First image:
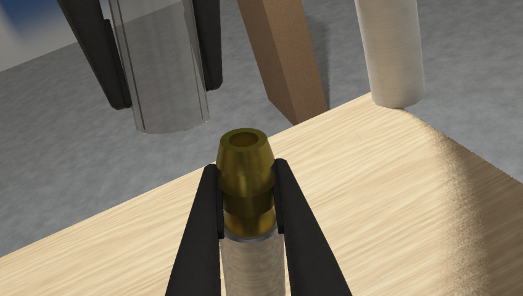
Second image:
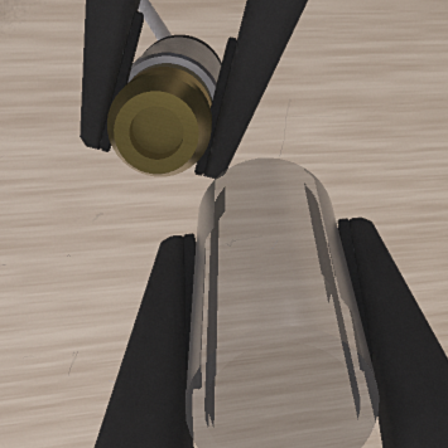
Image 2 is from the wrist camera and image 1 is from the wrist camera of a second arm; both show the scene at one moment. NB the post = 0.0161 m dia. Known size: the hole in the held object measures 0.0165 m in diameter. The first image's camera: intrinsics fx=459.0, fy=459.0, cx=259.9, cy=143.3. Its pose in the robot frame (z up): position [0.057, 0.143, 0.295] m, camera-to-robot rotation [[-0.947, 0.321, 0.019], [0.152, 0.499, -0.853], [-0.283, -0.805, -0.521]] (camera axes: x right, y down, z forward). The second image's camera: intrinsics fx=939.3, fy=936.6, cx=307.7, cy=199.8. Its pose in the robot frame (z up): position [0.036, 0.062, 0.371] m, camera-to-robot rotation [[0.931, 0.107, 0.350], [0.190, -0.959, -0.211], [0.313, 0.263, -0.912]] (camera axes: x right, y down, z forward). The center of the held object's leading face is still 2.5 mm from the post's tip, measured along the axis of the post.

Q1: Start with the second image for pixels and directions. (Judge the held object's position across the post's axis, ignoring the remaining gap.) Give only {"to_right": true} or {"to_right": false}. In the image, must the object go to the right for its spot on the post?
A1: {"to_right": false}
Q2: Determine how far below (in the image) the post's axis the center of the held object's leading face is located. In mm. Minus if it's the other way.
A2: 13.1
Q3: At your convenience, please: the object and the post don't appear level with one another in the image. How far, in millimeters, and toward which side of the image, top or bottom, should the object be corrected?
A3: Toward the top, 13.1 mm
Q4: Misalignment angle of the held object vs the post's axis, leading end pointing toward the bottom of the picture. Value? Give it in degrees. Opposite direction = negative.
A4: -10.7
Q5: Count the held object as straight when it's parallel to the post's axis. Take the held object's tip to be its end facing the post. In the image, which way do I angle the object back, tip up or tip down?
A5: Tip down
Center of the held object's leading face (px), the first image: (173, 122)
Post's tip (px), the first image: (243, 139)
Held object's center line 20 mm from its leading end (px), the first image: (160, 49)
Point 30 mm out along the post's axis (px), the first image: (234, 27)
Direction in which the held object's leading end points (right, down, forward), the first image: [0.11, 0.93, 0.35]
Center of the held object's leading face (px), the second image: (266, 219)
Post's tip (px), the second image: (156, 133)
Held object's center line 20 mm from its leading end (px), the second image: (271, 284)
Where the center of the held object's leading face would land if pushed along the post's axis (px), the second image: (265, 215)
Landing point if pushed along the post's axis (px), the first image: (174, 129)
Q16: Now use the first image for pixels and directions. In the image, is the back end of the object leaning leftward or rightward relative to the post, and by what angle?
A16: Leftward, 1.8°
